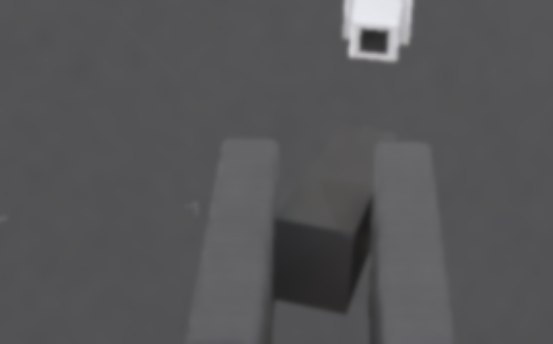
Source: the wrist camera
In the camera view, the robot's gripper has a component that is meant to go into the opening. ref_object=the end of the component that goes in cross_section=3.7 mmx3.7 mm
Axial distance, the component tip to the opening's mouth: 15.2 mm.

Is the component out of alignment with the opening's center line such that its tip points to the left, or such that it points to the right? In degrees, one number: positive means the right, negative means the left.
+9
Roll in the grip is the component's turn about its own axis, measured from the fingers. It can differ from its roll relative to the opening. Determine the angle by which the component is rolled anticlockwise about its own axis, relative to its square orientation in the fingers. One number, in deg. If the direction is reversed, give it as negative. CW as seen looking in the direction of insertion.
-4
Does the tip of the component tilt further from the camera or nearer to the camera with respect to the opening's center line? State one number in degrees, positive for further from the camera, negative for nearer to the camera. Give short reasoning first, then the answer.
Tip at (375,142)
30 mm back along its center line: (319,246)
If it were straight, that would be at (353,336)
The difference has a component of 68.1 px nearer to the camera
At about 6.97 px/mm, that's 68.1 / 6.97 = 9.8 mm
Its rear end leans asin(9.8 / 30) = 19° that way, so its tip points further from the camera
Final answer: +19
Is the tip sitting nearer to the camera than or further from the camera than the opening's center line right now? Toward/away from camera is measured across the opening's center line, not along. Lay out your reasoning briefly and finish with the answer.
Tip at (375,142), opening at (374,41)
Gap along the axis ≈ 15.2 mm
Pushed straight in, it lands at (383,69)
Its miss has a component of 26.2 px further from the camera
Scale that way ≈ 5.74 px/mm
Offset = 26.2 / 5.74 = 4.6 mm
Final answer: further
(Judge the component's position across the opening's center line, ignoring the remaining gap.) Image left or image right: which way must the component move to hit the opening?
Image left
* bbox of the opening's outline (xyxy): [359, 28, 389, 54]
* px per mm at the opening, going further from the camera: 5.8
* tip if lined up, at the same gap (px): (364,113)
